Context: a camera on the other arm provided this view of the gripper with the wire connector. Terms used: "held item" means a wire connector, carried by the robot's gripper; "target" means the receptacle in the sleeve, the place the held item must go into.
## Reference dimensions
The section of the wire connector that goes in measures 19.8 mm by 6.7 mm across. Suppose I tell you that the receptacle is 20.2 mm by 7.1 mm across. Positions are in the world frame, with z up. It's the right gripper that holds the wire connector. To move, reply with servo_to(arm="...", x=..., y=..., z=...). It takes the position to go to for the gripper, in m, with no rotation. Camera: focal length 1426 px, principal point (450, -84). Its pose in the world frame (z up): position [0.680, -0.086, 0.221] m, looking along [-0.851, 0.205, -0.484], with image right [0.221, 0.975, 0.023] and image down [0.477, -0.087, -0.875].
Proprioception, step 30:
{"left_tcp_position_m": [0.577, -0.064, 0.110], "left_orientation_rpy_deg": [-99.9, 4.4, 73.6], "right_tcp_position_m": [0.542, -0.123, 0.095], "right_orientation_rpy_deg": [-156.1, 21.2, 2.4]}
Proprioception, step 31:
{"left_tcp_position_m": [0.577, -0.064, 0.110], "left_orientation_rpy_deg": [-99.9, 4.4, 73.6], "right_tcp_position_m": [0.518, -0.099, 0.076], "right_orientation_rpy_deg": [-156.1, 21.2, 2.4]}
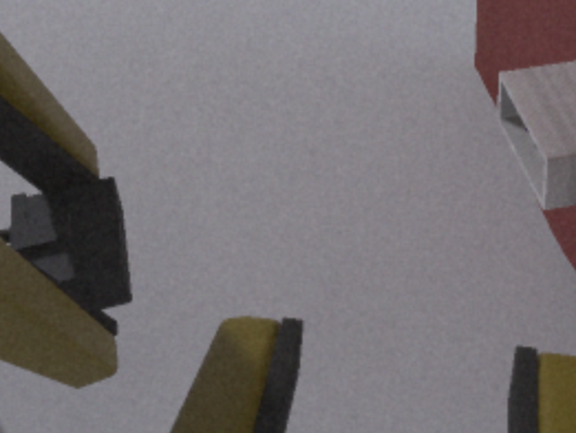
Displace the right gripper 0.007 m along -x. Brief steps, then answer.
Now at [0.518, -0.099, 0.076]
Move by [-0.007, 0.000, 0.000]
x: 0.518 - 0.007 = 0.511
y: -0.099 + 0.000 = -0.099
z: 0.076 + 0.000 = 0.076
=> servo_to(arm="right", x=0.511, y=-0.099, z=0.076)
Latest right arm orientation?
[-156.1, 21.2, 2.4]
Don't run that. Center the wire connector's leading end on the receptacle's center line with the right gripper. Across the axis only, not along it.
servo_to(arm="right", x=0.518, y=-0.099, z=0.082)
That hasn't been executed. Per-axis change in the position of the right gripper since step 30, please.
[-0.024, 0.024, -0.019]
